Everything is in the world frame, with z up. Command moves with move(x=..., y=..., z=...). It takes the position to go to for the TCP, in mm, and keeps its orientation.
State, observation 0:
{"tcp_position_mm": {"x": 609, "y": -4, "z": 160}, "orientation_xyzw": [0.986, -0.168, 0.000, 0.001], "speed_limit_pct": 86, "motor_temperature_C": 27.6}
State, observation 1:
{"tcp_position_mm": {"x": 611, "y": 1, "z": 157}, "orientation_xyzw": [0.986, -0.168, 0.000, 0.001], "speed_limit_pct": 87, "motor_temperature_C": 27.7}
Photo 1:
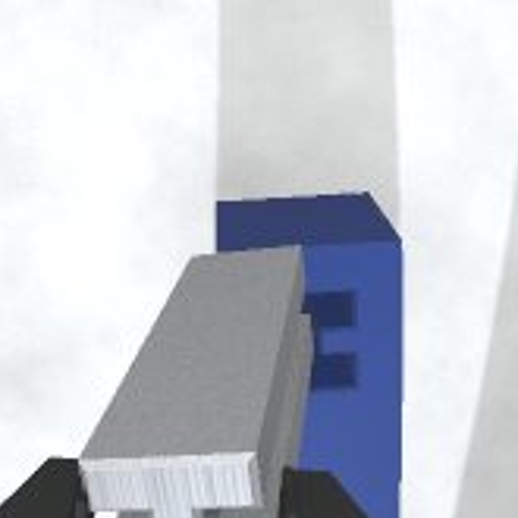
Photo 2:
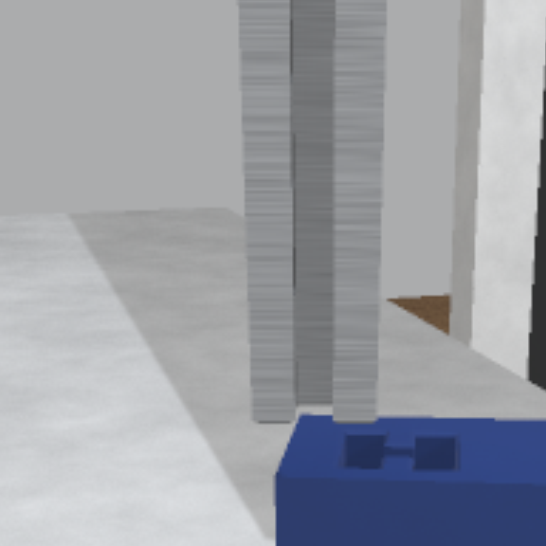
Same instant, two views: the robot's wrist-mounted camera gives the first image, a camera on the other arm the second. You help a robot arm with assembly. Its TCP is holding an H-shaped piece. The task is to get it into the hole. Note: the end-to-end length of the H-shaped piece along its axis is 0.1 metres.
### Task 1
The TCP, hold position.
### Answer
move(x=611, y=1, z=157)

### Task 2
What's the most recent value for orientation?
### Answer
[0.986, -0.168, 0.000, 0.001]
